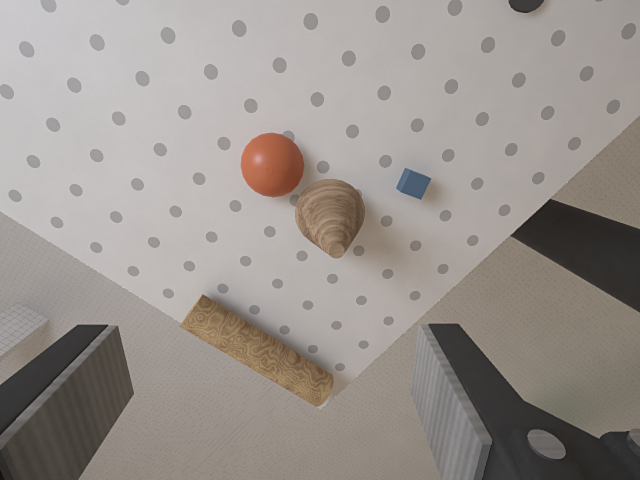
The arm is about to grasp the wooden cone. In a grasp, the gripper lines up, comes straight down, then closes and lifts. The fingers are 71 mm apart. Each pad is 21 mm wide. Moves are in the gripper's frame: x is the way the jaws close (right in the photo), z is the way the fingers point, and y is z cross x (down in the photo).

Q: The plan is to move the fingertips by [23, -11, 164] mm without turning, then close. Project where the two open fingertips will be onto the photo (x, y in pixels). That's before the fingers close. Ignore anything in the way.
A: [280, 187] and [380, 187]

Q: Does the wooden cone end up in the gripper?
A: No.

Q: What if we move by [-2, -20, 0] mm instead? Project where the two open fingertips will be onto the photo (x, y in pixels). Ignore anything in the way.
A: [103, 288] and [416, 288]

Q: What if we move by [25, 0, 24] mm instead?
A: [247, 306] and [468, 306]

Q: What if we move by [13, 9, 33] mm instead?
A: [220, 317] and [421, 316]

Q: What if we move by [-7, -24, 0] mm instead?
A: [74, 273] and [394, 273]

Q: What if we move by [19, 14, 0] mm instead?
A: [211, 404] and [478, 402]

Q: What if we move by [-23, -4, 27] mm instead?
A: [98, 291] and [321, 291]

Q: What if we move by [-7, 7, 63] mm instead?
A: [192, 273] and [355, 273]
